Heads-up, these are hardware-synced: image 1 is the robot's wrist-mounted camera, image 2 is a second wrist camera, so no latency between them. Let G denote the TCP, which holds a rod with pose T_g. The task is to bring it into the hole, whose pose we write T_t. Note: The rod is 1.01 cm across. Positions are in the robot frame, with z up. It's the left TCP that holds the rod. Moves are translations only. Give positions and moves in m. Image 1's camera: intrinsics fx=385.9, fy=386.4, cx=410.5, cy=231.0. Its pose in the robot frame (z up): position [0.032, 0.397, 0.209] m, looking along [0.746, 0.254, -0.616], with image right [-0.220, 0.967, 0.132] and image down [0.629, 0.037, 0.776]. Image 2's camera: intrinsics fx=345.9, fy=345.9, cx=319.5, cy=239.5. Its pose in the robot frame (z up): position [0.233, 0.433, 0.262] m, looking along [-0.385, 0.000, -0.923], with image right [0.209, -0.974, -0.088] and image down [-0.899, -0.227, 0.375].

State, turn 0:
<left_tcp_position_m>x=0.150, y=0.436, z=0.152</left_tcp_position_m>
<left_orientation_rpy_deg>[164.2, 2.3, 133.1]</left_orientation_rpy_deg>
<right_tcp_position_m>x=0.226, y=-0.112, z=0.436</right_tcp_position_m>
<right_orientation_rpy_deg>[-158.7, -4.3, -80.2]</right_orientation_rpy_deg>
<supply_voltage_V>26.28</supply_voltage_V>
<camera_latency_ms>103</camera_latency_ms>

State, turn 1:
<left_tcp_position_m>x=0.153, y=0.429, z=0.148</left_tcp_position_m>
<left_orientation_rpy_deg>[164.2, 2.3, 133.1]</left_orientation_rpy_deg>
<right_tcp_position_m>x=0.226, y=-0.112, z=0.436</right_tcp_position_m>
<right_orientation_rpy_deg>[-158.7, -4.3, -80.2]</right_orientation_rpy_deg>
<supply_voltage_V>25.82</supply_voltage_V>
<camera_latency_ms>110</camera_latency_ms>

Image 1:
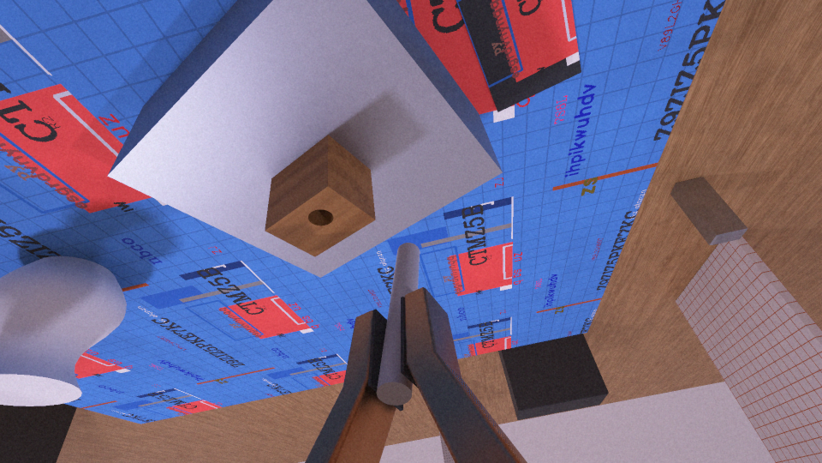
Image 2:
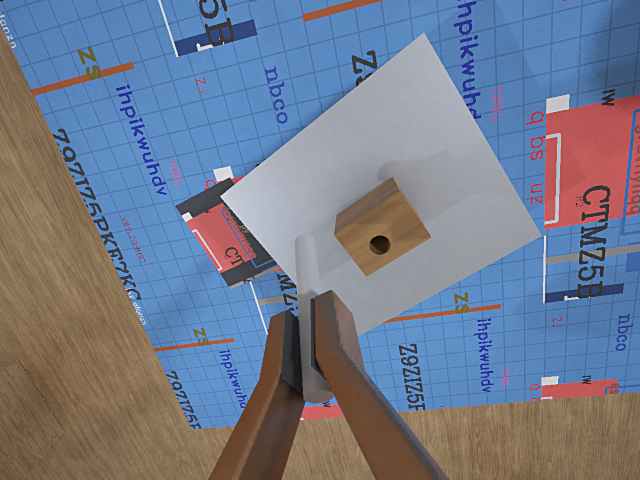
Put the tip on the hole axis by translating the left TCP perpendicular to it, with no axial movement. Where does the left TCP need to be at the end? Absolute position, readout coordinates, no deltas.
x=0.153, y=0.391, z=0.148

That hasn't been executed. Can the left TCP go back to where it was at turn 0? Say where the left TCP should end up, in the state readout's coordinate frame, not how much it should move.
x=0.150, y=0.436, z=0.152

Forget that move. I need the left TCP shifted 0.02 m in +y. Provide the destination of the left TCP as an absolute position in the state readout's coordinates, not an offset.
x=0.153, y=0.449, z=0.148
